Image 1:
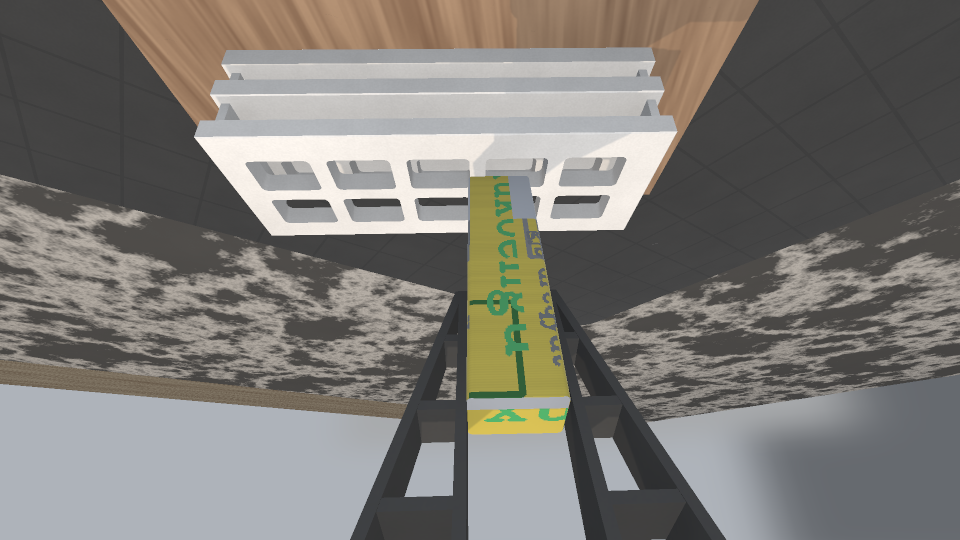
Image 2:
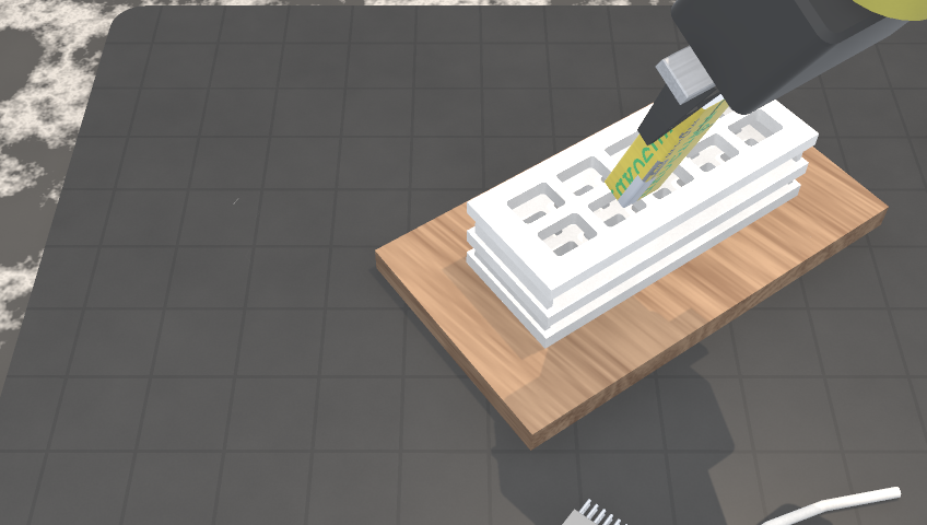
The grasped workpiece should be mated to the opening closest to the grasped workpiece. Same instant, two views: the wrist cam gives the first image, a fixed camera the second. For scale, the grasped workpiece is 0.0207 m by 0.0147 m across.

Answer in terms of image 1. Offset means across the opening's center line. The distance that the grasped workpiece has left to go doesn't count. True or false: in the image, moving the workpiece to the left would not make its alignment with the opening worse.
False

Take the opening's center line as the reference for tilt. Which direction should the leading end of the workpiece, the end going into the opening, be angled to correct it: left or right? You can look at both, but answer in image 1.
right

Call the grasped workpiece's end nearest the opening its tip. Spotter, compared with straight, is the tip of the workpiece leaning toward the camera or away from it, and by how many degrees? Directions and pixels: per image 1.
Away from the camera, 20°
